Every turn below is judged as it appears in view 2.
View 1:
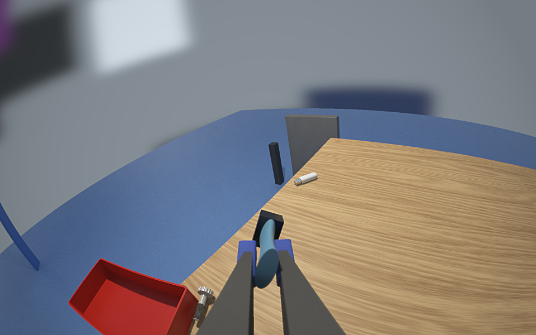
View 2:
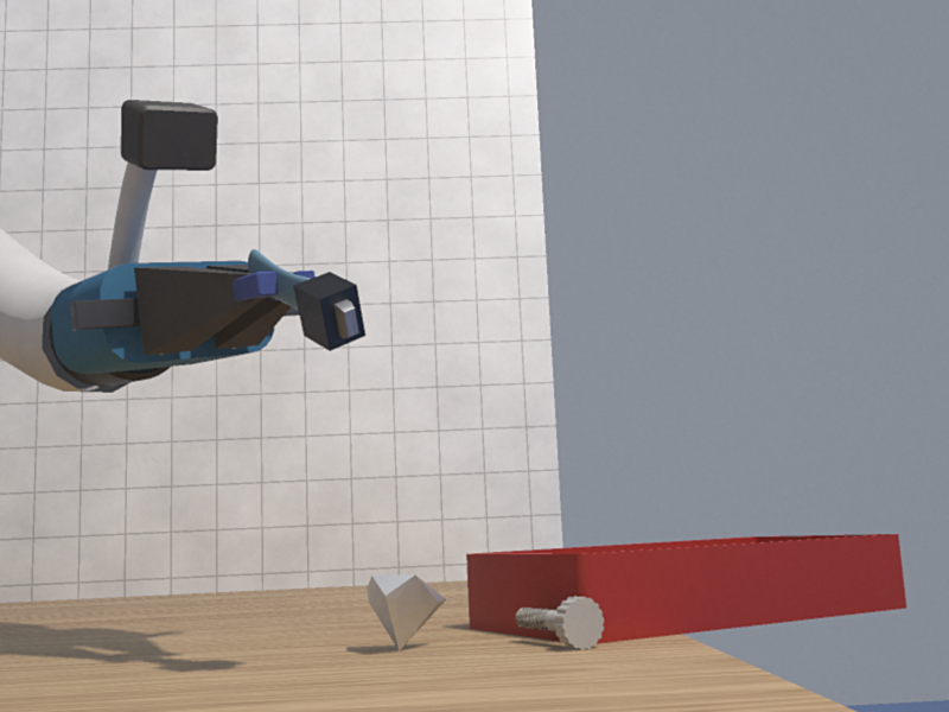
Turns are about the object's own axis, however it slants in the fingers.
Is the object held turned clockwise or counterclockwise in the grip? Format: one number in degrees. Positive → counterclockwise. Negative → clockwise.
18
